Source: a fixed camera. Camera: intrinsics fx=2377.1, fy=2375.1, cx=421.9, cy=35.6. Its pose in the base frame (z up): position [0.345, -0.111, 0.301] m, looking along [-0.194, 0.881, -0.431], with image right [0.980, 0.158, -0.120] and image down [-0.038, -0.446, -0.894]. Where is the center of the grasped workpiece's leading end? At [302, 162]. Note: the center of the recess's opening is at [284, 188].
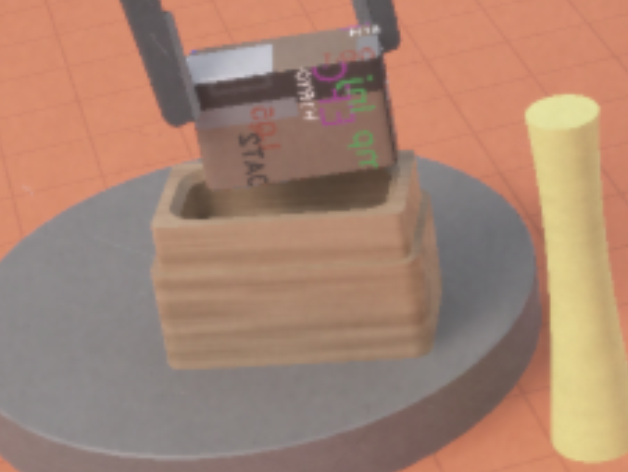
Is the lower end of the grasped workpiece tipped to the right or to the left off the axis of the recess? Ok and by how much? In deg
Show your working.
Lower end at [302, 162]
20 mm back along its center line: [288, 82]
If it were straight, that would be at [289, 80]
The difference has a component of 1.8 px to the left
At about 4.69 px/mm, that's 1.8 / 4.69 = 0.4 mm
Its rear end leans asin(0.4 / 20) = 1° that way, so its lower end points to the right
Answer: right, 1°

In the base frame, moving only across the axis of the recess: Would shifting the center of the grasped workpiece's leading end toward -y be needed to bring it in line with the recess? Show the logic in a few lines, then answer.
Move to the right ≈ -4.8 mm, along [0.96, 0.28, 0.00]
Move away from the viewer ≈ -0.5 mm, along [-0.28, 0.96, 0.00]
y: -4.8 × 0.28 + -0.5 × 0.96 = -1.8 mm
Answer: yes

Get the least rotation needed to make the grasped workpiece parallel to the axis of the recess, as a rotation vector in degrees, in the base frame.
[-3, 0, 0]

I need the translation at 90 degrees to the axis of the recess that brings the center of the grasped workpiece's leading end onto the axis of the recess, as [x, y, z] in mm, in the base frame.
[-4.5, -1.8, 0.0]

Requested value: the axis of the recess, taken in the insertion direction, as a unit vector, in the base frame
[0.00, 0.00, -1.00]

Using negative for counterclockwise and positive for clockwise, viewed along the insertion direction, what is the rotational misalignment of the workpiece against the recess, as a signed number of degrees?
-8°

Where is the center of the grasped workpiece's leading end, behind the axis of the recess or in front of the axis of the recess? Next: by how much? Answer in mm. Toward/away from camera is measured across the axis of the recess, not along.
behind, 0.5 mm

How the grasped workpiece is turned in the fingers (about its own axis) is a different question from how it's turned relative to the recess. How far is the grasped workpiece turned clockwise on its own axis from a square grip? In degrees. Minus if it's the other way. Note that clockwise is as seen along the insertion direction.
26
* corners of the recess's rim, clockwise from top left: [190, 173], [392, 160], [383, 203], [174, 216]
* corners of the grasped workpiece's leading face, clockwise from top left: [210, 159], [394, 132], [397, 165], [209, 192]
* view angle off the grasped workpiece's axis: 59°
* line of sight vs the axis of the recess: 61°
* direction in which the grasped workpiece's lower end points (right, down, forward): [0.13, 0.87, 0.47]
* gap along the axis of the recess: 5.3 mm
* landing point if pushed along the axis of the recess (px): [306, 183]
